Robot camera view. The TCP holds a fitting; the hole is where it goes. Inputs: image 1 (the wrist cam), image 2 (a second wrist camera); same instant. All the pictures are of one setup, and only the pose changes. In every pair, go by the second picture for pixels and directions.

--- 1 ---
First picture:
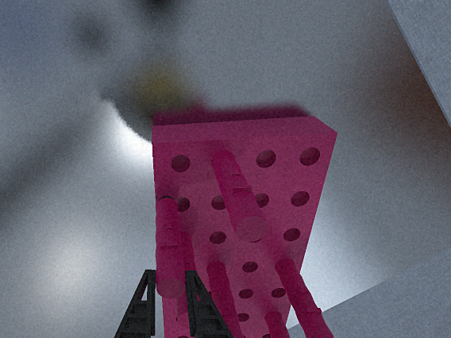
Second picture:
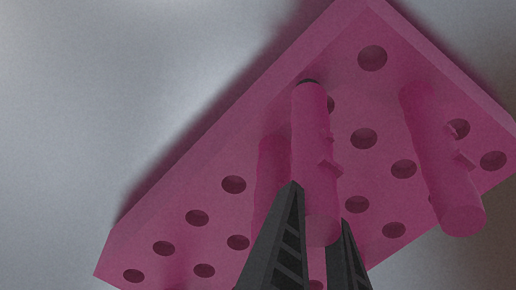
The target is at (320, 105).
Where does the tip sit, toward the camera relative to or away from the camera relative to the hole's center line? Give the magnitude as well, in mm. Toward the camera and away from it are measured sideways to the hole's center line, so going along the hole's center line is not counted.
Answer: 9.3 mm toward

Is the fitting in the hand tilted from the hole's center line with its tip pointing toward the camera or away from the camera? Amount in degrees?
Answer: 0 degrees

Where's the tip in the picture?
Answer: (308, 89)

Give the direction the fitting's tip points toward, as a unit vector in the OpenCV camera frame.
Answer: [0.02, -0.56, 0.83]

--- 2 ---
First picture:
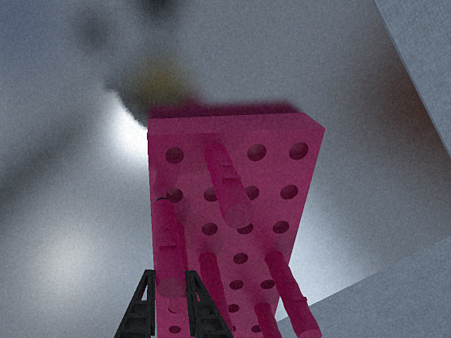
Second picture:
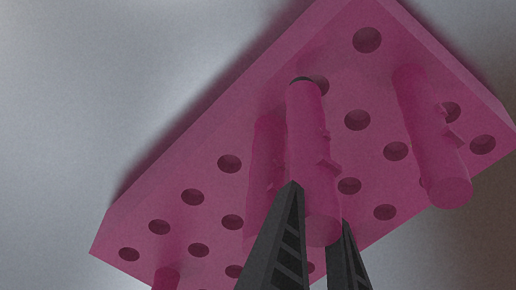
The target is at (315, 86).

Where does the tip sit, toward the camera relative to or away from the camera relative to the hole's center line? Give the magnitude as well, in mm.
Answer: 6.4 mm toward

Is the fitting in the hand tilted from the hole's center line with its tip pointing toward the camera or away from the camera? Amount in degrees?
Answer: 1 degree toward

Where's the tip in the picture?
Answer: (301, 87)

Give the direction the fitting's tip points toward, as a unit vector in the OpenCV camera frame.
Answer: [-0.02, -0.57, 0.82]

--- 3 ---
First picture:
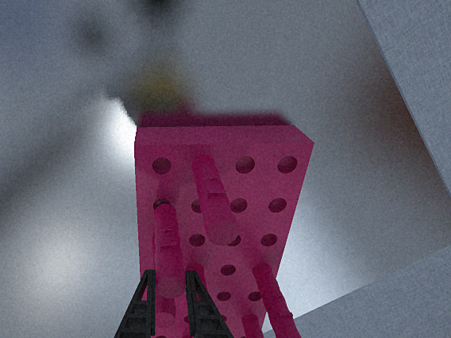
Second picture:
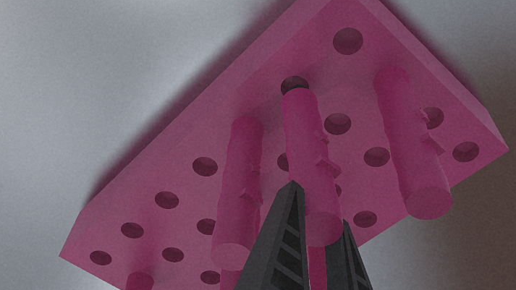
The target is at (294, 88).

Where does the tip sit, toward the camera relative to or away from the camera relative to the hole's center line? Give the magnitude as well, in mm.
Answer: 1.6 mm away

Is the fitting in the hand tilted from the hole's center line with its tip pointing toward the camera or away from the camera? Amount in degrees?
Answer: 3 degrees away

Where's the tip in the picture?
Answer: (298, 95)

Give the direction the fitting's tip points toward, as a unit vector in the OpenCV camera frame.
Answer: [-0.04, -0.52, 0.85]

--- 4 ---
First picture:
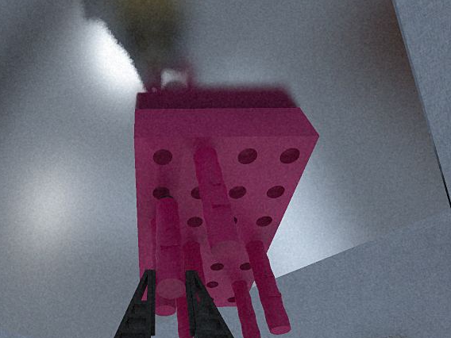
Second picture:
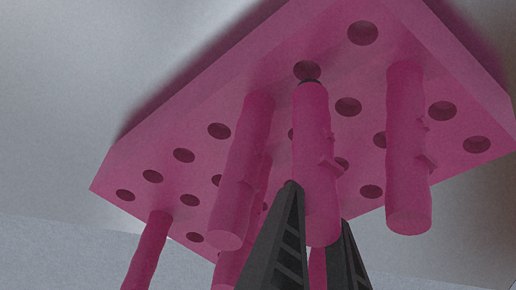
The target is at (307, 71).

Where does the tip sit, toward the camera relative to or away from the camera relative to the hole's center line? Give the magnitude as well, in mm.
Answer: 2.4 mm away

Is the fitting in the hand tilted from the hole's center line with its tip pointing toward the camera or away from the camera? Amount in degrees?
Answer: 11 degrees away

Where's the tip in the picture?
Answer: (309, 89)

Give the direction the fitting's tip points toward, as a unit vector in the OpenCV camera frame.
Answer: [0.03, -0.56, 0.83]

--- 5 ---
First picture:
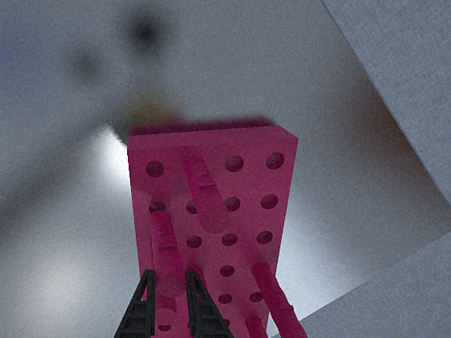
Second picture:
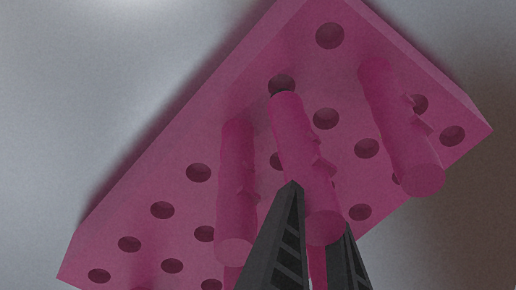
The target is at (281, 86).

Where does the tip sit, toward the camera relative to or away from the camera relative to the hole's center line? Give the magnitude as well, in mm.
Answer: 1.7 mm away

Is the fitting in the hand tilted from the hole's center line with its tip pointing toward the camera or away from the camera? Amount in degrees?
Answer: 2 degrees away

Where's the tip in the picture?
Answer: (282, 99)

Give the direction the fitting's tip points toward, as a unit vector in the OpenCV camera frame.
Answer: [-0.14, -0.50, 0.86]
